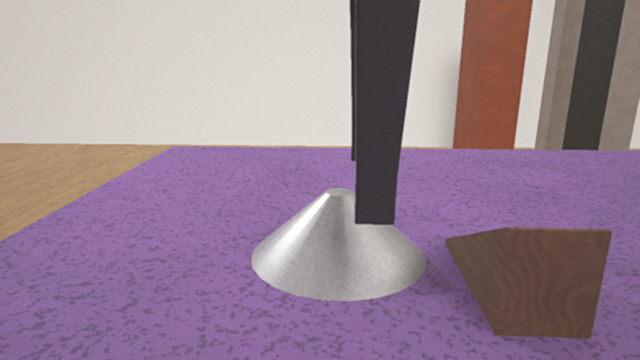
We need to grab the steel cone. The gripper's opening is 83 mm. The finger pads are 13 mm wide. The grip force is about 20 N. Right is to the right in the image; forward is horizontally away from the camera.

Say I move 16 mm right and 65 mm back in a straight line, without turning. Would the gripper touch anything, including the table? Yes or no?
No
